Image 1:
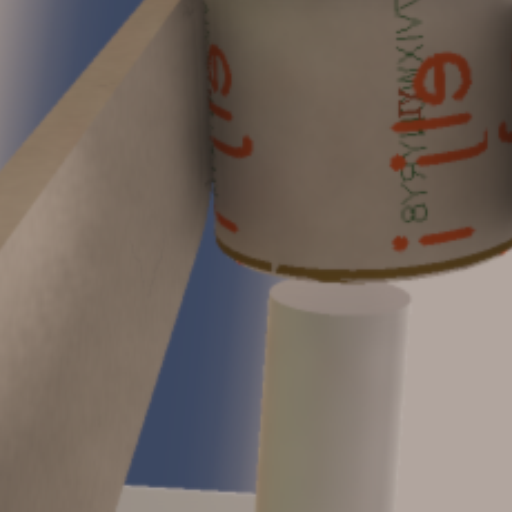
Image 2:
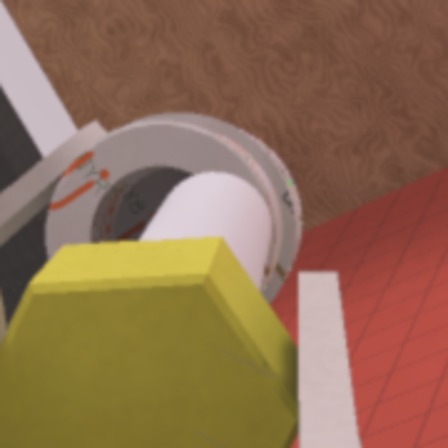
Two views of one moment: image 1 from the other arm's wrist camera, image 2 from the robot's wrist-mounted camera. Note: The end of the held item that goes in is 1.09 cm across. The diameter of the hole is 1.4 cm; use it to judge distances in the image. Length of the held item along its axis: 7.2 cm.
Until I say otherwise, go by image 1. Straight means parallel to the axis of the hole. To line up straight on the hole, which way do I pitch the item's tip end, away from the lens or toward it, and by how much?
Toward the lens, 4°
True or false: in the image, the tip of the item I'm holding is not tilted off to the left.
True
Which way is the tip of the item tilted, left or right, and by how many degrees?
Right, 6 degrees
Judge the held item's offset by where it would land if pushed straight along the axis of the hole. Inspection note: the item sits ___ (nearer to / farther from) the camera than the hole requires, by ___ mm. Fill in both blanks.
Farther from, 5.3 mm
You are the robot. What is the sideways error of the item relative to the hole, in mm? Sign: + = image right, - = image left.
-2.7 mm
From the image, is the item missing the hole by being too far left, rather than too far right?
Yes
